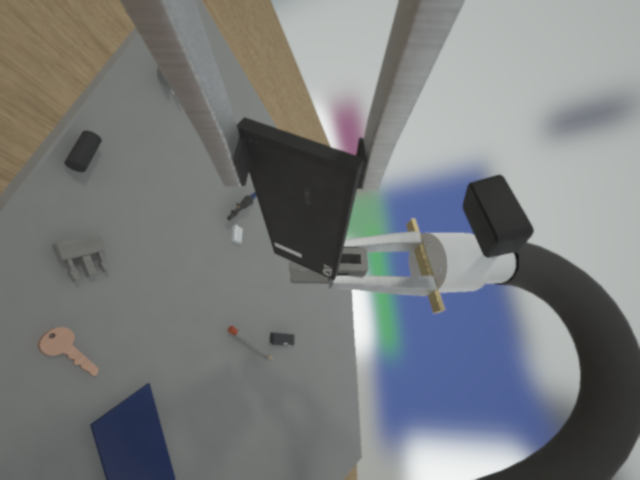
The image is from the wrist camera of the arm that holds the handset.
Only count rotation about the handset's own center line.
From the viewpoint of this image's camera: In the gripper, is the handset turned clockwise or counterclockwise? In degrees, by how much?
25 degrees clockwise
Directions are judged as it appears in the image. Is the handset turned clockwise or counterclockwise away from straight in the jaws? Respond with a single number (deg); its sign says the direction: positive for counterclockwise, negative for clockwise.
-25
